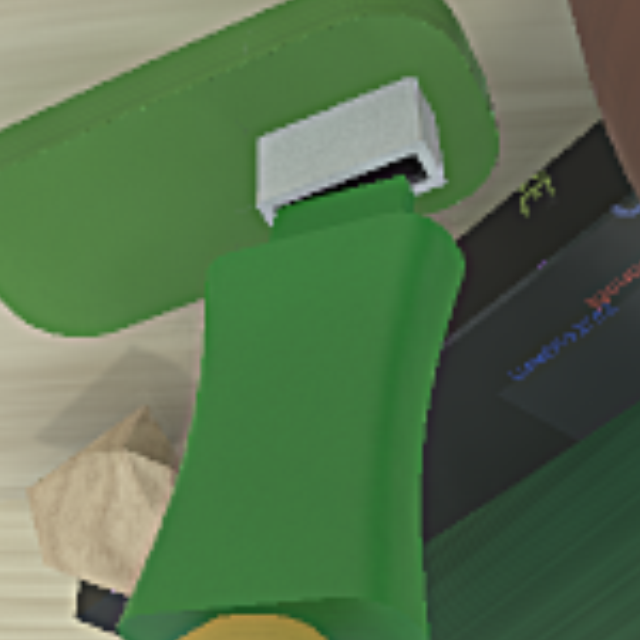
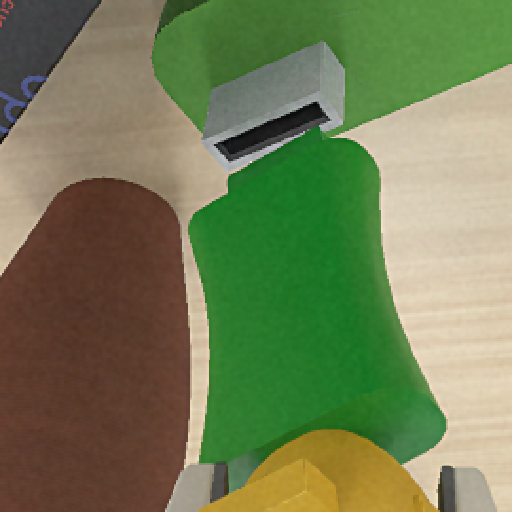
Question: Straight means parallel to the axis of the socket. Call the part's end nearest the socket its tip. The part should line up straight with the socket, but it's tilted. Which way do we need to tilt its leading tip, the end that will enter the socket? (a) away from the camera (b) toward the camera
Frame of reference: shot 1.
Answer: a
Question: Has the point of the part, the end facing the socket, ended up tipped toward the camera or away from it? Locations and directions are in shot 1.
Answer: Toward the camera
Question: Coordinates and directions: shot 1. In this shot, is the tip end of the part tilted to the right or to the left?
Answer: It's tilted to the right.
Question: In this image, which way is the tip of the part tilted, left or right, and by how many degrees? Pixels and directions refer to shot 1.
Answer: Right, 10 degrees
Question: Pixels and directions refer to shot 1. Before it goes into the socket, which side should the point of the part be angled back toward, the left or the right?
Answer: It should be angled back toward the left.
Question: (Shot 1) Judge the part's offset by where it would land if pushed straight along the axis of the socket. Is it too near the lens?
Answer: Yes
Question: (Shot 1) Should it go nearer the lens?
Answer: No
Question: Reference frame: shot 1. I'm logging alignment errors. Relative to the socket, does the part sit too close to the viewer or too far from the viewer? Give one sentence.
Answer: It sits too close to the viewer.
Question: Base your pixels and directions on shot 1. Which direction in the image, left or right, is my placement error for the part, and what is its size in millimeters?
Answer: Left, 0.7 mm
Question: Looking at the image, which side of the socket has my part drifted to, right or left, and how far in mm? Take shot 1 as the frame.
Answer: Left, 0.7 mm
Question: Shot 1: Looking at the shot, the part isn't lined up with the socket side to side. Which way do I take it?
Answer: Right
